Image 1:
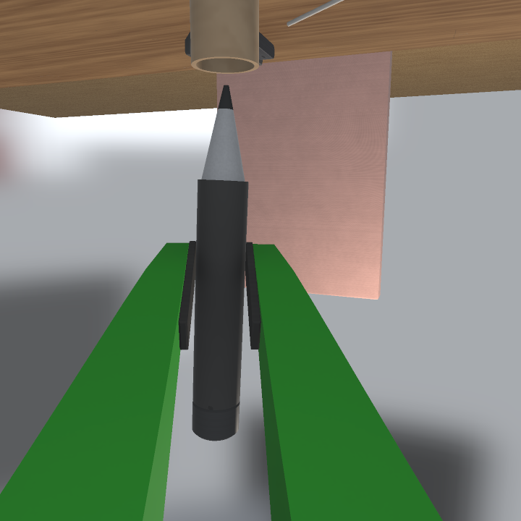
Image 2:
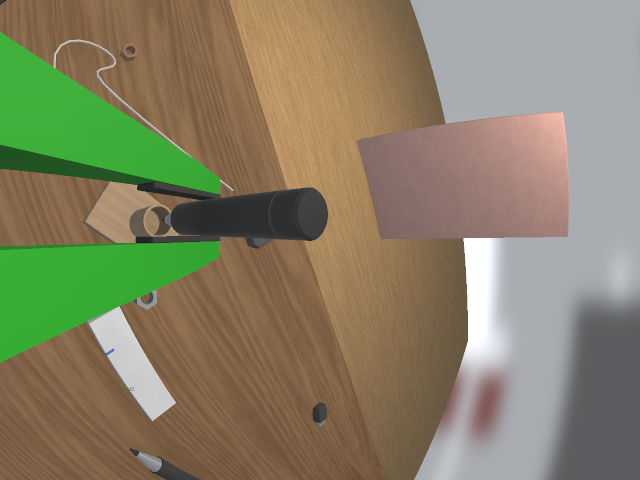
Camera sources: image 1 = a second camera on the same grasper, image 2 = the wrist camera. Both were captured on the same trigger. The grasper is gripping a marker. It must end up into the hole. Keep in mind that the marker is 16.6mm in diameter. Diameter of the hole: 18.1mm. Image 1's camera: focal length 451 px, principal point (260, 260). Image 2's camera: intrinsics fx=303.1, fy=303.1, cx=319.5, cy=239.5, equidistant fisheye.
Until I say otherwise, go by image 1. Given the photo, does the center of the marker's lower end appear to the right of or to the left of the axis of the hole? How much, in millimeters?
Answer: 0 mm
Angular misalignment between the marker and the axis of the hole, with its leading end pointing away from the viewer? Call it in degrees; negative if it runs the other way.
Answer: +1
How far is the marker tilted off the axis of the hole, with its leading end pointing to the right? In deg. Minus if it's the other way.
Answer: +2
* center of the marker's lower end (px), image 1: (226, 85)
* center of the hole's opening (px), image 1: (225, 65)
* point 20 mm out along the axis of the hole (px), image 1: (225, 132)
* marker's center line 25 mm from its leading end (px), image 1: (223, 166)
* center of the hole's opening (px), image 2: (158, 221)
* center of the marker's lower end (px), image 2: (163, 220)
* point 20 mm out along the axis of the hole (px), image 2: (171, 218)
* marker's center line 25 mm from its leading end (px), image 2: (180, 219)
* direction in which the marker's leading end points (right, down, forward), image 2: [-0.79, -0.03, 0.62]
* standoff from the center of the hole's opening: 6 mm
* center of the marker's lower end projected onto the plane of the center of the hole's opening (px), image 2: (160, 220)
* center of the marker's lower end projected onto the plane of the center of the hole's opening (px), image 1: (226, 66)
